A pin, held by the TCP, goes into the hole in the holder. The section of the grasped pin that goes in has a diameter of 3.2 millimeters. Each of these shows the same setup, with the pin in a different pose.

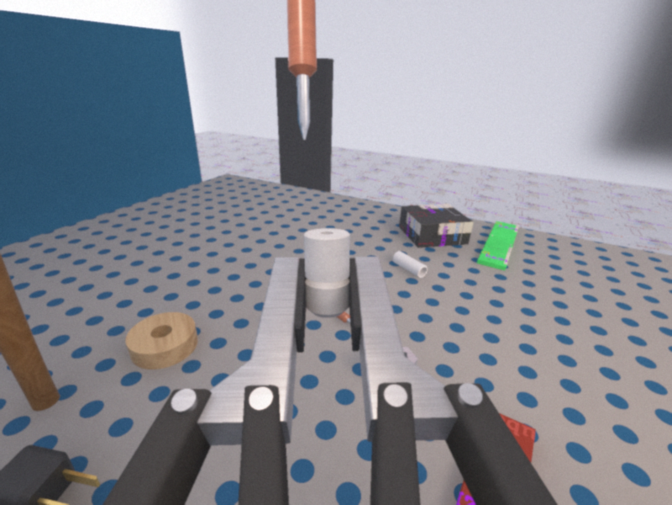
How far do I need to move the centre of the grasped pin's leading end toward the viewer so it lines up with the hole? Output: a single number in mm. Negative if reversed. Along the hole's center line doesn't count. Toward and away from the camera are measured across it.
4.7
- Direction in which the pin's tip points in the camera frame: [0.01, 0.99, 0.12]
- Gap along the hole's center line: 25.2 mm

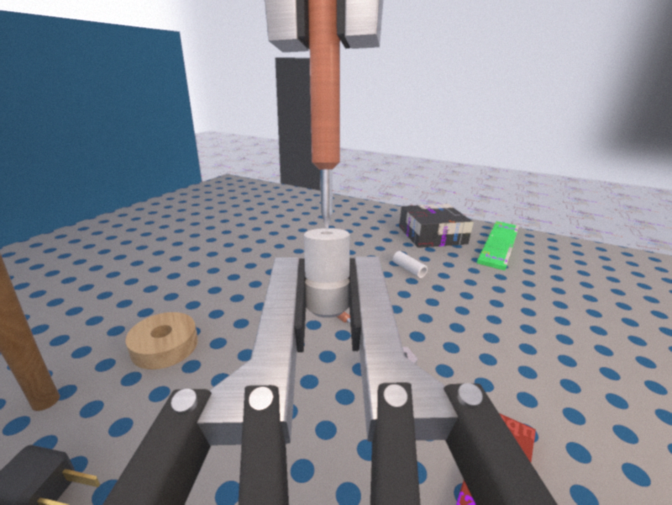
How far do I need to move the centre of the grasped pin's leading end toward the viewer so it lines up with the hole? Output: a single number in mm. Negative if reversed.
0.0
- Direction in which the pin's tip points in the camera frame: [0.00, 0.96, 0.27]
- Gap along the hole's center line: 1.1 mm

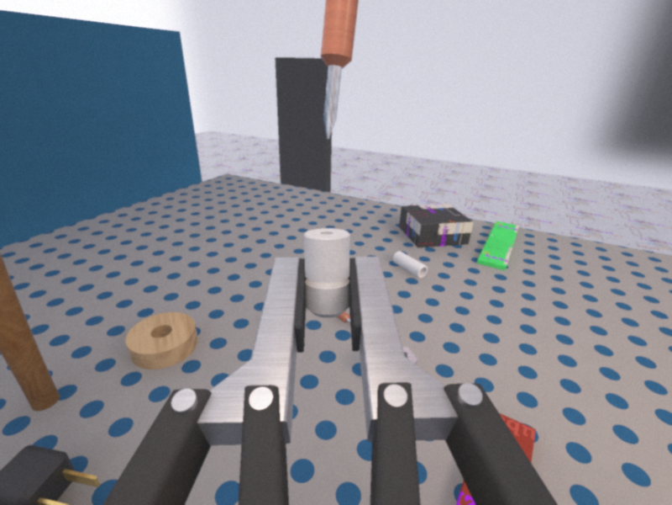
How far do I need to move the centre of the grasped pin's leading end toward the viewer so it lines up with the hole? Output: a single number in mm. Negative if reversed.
-4.4
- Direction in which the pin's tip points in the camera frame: [-0.11, 0.96, 0.26]
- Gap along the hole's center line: 25.1 mm

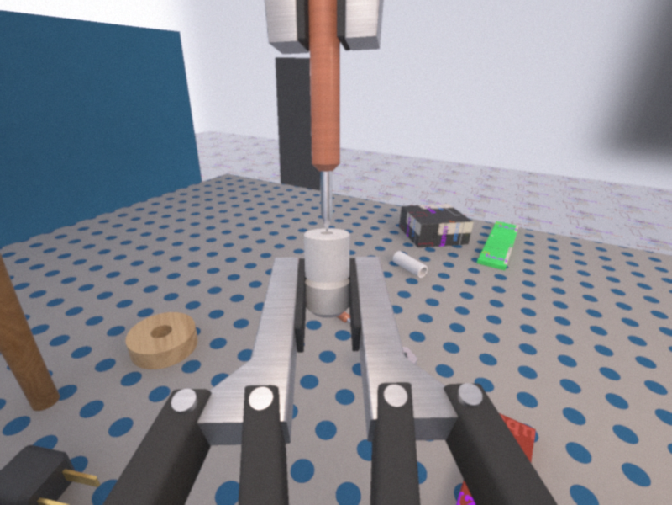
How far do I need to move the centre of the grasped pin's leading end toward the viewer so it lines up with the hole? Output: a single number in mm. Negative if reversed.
0.0
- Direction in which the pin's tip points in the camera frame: [0.00, 0.96, 0.27]
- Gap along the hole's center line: 0.6 mm

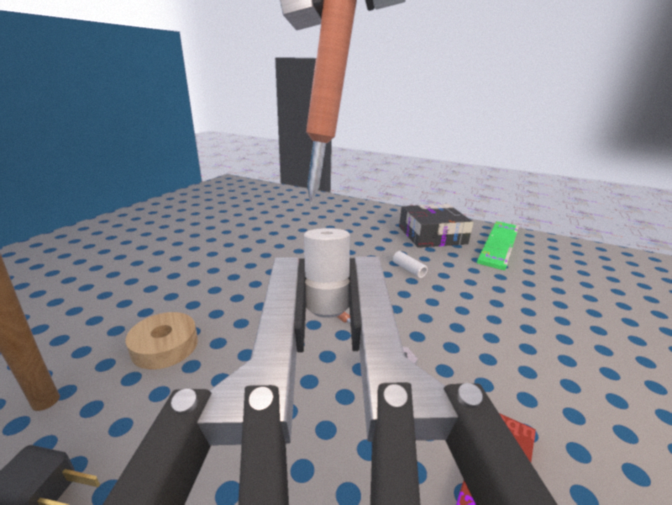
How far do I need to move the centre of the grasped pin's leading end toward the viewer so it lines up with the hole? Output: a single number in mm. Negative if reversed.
-0.2
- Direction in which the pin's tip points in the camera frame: [-0.17, 0.93, 0.31]
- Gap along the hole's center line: 8.3 mm

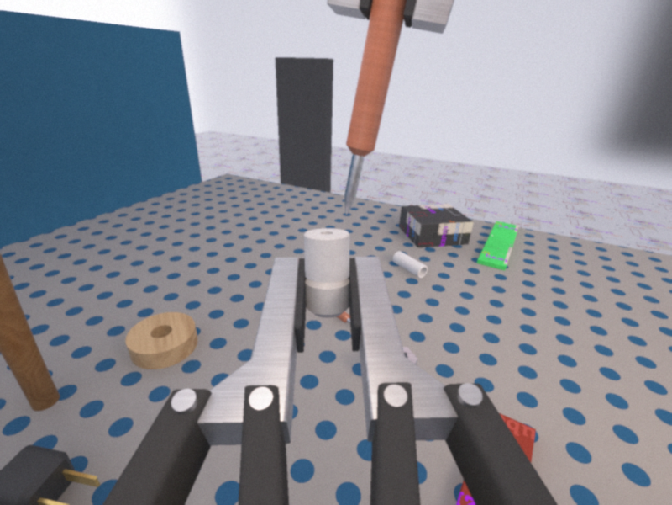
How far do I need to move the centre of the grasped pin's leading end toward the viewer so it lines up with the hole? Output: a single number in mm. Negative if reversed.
0.2
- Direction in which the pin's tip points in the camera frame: [-0.18, 0.89, 0.42]
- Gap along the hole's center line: 5.4 mm

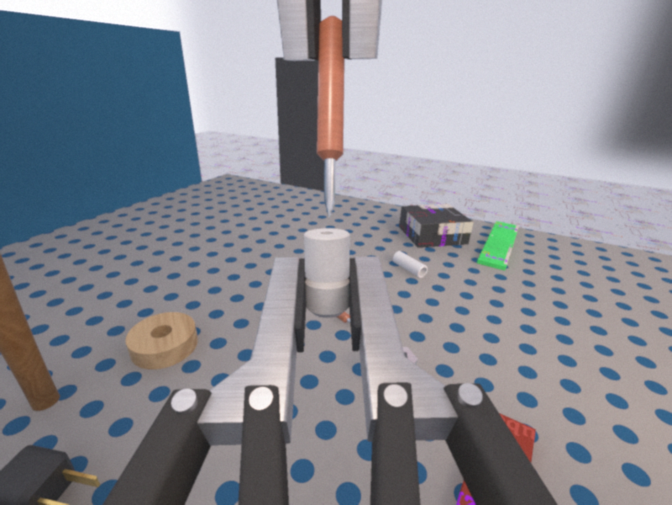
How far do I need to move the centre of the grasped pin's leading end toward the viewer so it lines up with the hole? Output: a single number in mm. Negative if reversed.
2.4
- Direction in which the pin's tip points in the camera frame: [-0.02, 1.00, -0.04]
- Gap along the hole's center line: 4.1 mm

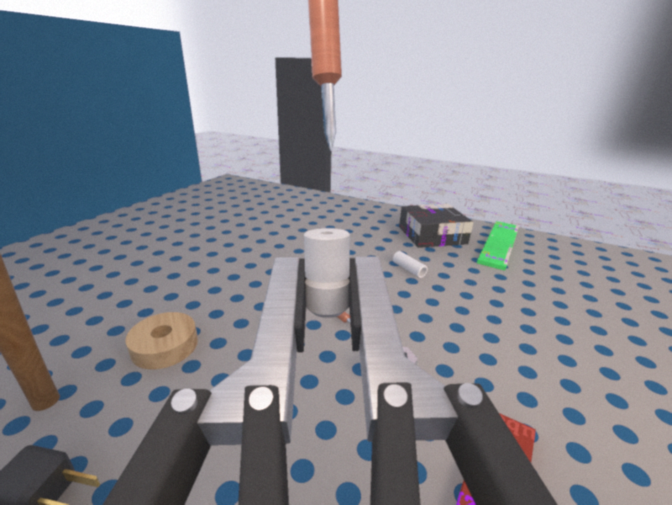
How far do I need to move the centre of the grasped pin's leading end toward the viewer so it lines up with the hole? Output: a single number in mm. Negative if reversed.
0.1
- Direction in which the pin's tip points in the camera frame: [0.05, 0.98, 0.18]
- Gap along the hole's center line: 22.2 mm
